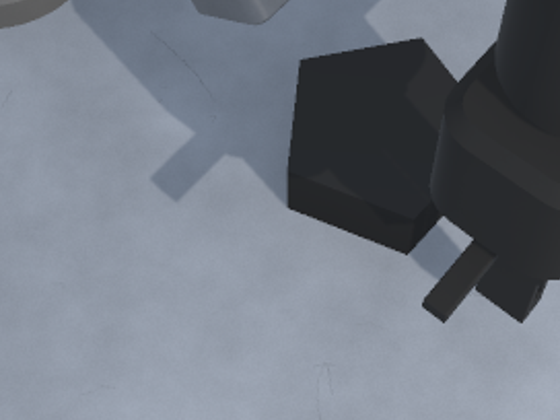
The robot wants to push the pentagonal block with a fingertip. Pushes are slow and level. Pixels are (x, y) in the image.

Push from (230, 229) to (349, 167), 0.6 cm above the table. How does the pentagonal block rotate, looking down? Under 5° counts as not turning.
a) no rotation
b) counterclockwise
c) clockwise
a
